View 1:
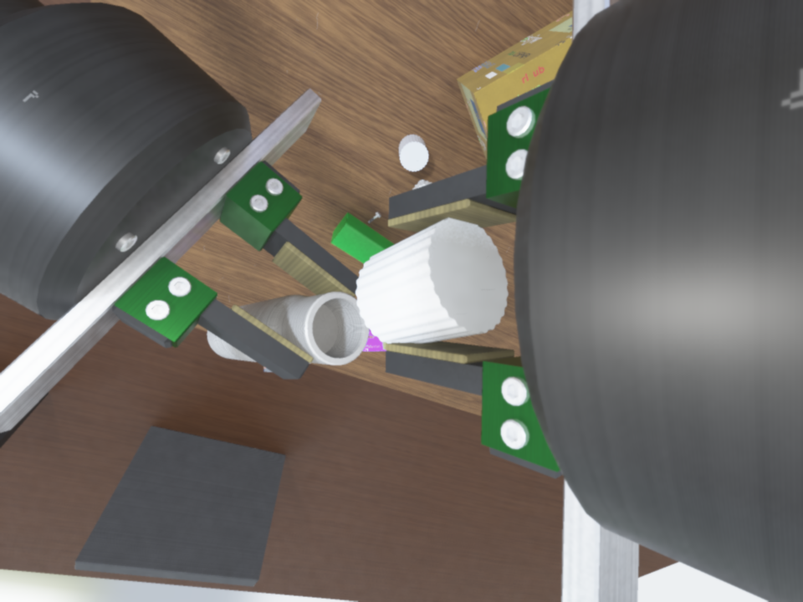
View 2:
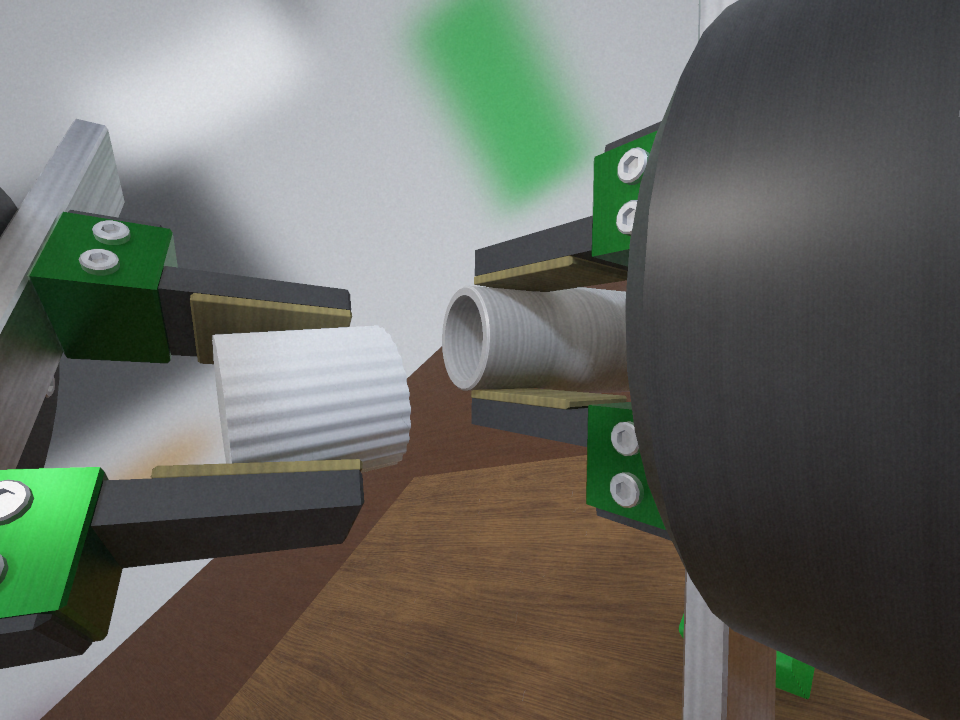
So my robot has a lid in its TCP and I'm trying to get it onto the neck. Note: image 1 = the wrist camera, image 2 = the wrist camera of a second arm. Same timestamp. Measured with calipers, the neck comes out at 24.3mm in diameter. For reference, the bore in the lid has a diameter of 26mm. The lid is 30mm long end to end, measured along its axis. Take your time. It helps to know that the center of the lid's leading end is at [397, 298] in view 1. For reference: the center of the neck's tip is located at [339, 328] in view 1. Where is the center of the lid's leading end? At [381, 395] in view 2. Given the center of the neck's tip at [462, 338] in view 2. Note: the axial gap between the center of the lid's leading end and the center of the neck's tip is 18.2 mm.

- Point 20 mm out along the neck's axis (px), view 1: [376, 326]
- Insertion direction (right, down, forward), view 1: [-0.65, 0.08, 0.76]
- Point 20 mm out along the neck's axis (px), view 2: [376, 336]
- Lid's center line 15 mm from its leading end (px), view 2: [309, 405]
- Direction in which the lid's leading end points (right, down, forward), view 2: [0.83, -0.10, 0.54]
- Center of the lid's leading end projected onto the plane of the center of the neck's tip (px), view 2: [457, 392]
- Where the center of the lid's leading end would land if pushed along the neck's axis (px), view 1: [363, 303]
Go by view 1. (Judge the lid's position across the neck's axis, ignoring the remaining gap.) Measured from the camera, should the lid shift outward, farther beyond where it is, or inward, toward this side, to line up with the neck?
Inward
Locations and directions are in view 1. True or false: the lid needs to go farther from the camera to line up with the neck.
False
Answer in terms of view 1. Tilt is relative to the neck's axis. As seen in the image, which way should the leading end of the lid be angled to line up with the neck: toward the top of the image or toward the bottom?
top
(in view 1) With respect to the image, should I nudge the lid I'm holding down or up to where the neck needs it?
down
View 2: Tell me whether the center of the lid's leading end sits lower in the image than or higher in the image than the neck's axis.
Lower
